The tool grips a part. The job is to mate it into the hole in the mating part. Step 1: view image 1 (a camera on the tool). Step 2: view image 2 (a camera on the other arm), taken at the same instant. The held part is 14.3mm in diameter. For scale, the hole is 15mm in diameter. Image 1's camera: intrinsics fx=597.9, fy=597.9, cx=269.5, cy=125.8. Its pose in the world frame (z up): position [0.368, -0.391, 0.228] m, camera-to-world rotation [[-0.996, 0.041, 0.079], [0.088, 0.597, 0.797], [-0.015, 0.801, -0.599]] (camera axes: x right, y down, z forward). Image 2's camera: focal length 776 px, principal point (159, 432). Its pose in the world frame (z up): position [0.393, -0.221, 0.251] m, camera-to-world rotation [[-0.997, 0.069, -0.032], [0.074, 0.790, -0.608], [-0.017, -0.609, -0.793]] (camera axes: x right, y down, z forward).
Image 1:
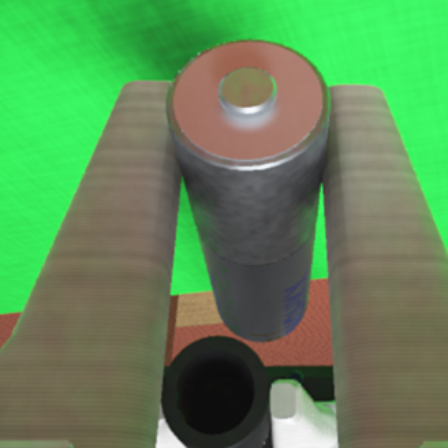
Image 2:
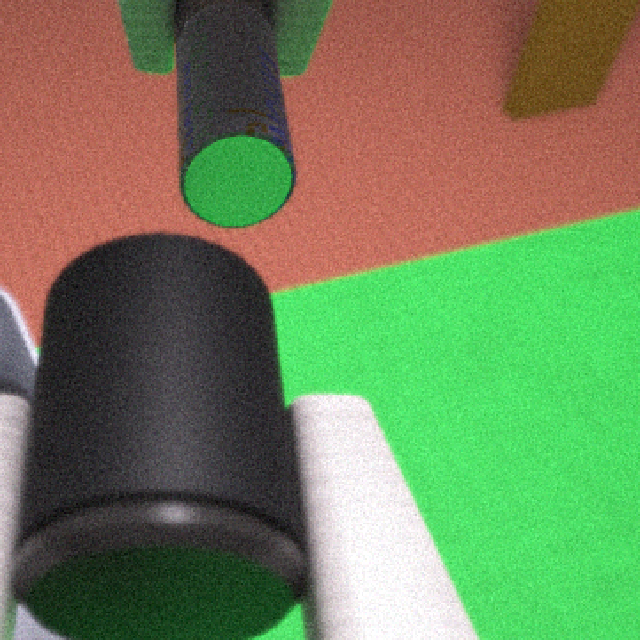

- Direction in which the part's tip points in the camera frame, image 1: [0.01, 0.58, 0.82]
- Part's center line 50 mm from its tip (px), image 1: (247, 96)

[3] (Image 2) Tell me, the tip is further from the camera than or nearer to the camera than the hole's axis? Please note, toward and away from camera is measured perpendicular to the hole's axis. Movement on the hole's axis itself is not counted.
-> Further

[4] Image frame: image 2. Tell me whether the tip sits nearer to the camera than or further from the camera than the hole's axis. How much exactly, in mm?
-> Further, 8.4 mm
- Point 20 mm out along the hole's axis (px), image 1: (204, 364)
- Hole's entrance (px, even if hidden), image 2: (159, 320)

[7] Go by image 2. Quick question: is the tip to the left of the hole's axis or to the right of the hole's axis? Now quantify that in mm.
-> Right, 8.9 mm

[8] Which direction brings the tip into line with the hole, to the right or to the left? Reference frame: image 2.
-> Left
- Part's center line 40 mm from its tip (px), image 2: (222, 18)
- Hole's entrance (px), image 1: (215, 390)
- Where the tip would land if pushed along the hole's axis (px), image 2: (255, 374)

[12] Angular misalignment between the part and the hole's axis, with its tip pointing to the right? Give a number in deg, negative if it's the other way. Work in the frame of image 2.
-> 0
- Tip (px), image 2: (237, 183)
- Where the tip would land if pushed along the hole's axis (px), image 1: (265, 348)
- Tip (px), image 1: (262, 295)
